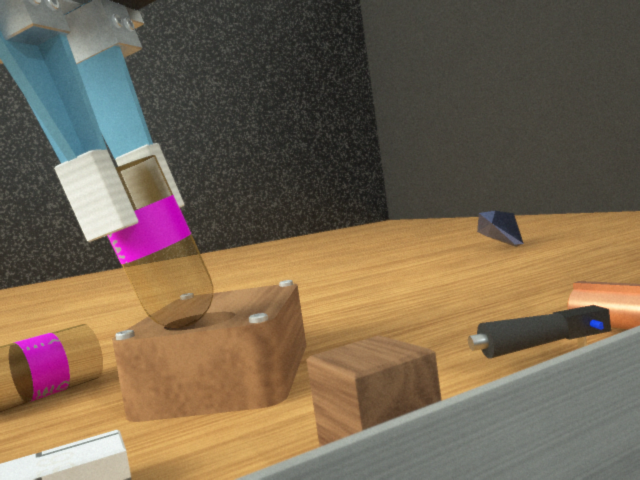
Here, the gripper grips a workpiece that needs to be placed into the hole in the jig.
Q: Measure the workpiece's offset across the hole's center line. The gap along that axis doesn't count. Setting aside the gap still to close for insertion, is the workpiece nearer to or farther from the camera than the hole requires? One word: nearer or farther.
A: nearer
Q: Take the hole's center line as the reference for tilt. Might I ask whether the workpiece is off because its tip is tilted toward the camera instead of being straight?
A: No
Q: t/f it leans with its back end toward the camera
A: true
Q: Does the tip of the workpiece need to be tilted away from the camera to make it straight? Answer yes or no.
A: no
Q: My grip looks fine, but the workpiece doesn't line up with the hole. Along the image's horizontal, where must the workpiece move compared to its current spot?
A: To the right of it.
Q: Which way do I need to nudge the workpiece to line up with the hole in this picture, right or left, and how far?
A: Right, 3.1 mm
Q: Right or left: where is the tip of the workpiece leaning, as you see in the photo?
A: right
